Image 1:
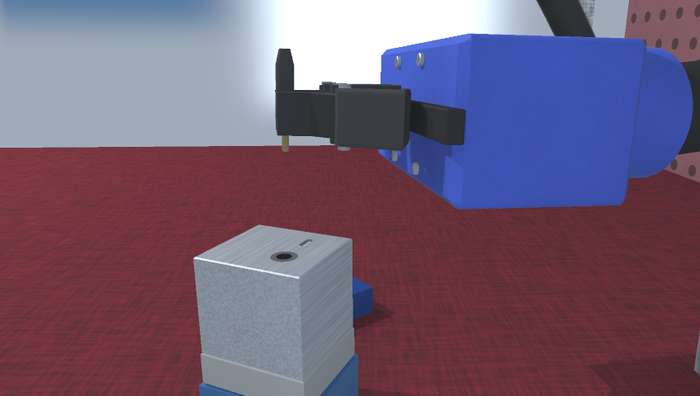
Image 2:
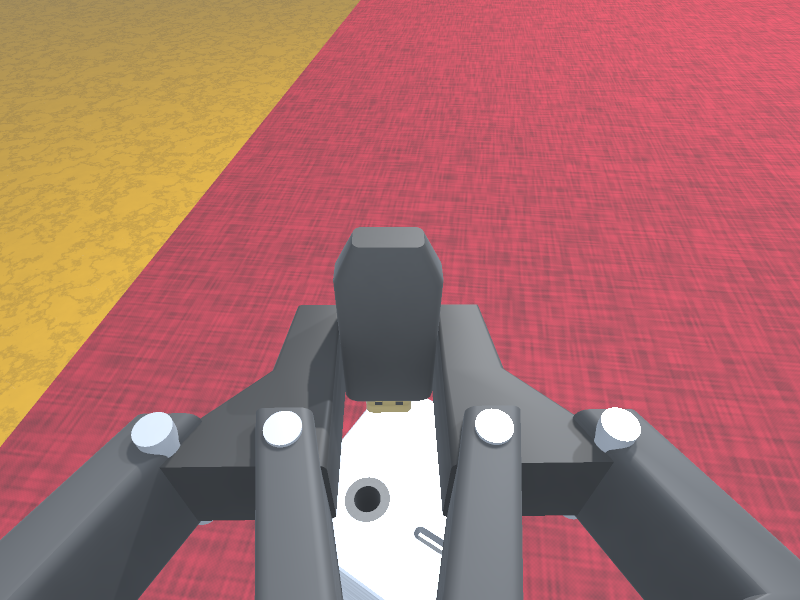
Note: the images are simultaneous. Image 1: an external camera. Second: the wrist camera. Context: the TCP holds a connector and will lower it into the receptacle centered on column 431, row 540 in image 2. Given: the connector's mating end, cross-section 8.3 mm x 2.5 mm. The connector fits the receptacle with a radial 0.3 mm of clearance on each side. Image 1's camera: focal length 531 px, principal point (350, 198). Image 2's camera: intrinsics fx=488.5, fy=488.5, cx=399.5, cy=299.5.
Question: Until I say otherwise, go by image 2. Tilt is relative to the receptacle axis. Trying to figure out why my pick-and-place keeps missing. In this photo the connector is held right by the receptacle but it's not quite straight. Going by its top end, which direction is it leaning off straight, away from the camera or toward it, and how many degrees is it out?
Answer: Toward the camera, 2°
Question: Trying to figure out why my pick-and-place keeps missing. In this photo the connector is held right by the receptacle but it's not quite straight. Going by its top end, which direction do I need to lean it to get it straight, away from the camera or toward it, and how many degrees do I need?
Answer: Away from the camera, 2°
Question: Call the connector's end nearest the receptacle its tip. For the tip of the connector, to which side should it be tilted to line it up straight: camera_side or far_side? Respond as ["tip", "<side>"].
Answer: ["tip", "camera_side"]
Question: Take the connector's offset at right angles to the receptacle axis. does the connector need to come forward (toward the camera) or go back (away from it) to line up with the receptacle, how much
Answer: forward, 7.6 mm
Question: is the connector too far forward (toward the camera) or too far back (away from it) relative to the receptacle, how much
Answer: too far back, 7.6 mm
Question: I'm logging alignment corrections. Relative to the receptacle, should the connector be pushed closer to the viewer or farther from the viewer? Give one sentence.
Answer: It should be pushed closer to the viewer.
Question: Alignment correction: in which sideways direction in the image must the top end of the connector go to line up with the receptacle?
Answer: Left
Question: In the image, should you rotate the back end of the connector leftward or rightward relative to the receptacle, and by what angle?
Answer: Leftward, 2°
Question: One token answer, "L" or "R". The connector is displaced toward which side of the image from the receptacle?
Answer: L
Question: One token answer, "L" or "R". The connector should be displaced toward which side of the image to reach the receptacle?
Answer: R
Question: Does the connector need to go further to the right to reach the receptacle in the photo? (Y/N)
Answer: Y
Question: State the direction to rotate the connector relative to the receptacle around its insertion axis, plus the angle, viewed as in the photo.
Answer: clockwise, 34°
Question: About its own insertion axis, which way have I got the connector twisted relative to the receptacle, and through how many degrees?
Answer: Counterclockwise, through 34 degrees.
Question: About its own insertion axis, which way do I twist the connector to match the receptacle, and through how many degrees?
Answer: Clockwise, through 34 degrees.
